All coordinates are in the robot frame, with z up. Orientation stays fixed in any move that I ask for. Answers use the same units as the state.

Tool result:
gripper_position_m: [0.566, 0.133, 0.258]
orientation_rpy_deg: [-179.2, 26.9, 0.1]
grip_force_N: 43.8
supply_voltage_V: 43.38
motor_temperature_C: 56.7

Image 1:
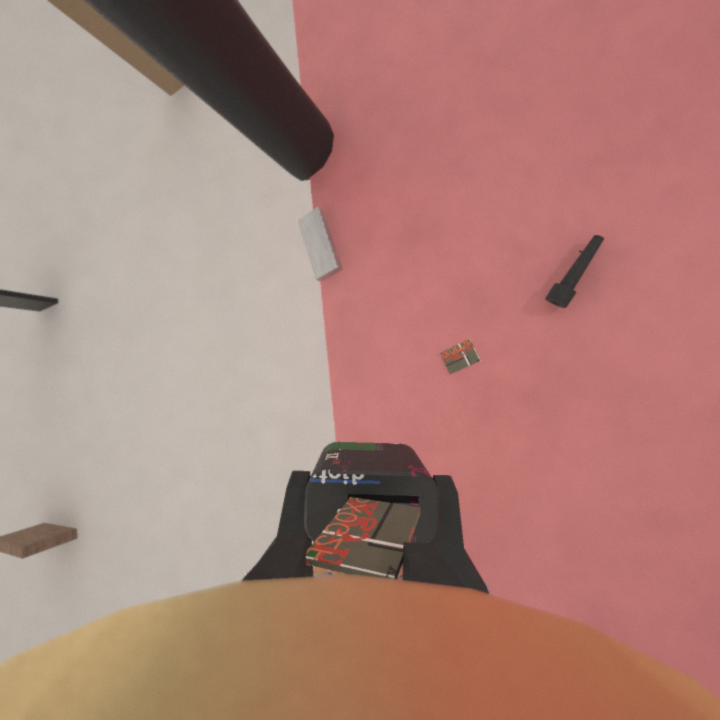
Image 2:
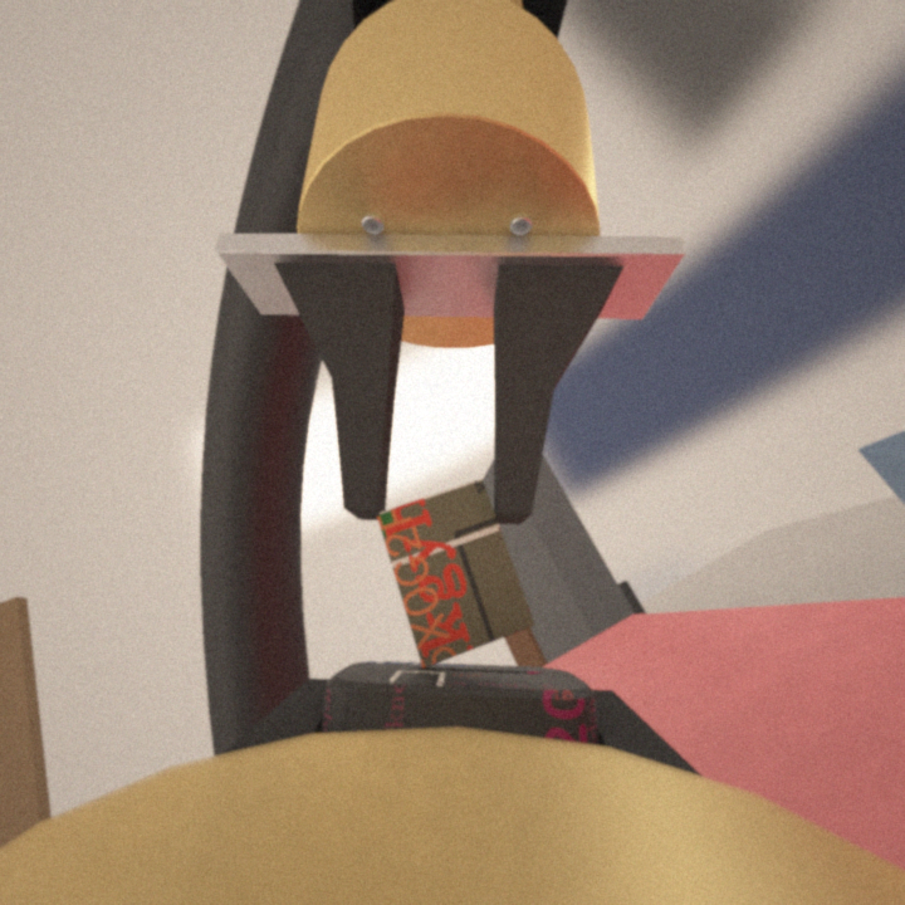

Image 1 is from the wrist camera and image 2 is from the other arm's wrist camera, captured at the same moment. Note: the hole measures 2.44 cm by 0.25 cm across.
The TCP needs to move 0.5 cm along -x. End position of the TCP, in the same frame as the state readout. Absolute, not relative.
[0.561, 0.133, 0.258]
